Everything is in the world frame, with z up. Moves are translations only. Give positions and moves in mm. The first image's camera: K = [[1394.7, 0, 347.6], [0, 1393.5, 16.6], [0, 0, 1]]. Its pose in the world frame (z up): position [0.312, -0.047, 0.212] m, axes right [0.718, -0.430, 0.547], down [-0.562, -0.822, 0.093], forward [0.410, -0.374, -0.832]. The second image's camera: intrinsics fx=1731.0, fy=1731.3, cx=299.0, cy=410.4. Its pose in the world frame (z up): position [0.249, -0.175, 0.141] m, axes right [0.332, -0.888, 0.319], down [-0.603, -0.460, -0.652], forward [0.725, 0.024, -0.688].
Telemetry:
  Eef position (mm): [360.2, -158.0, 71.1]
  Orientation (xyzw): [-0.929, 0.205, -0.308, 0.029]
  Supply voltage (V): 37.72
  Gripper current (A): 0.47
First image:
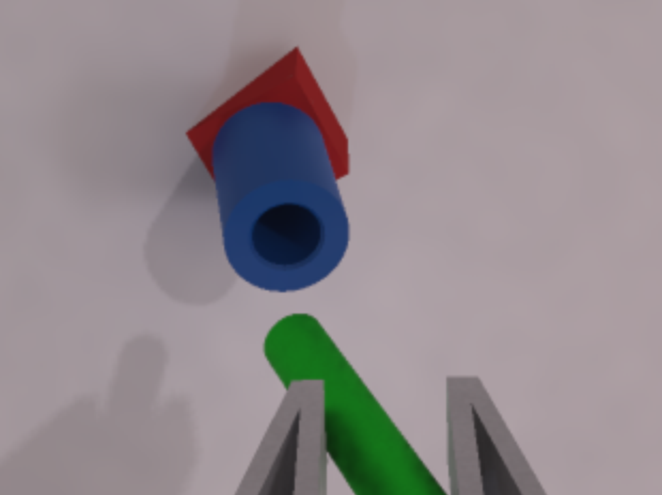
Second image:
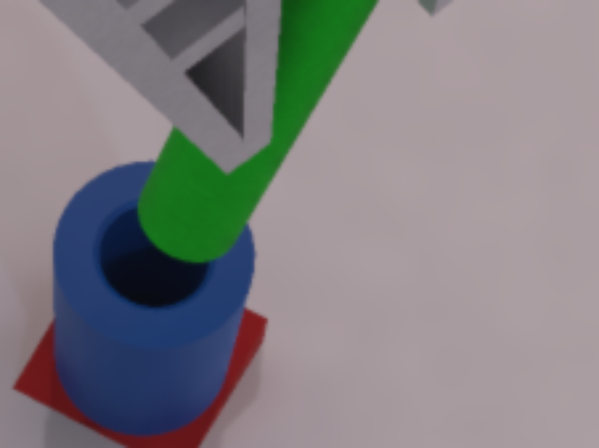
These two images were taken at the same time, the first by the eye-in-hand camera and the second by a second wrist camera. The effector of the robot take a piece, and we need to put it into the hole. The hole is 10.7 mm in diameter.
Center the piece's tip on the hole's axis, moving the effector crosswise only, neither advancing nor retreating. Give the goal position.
[363.3, -153.9, 72.8]
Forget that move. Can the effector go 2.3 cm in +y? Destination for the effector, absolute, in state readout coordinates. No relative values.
[360.2, -135.0, 71.1]
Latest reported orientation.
[-0.929, 0.205, -0.308, 0.029]
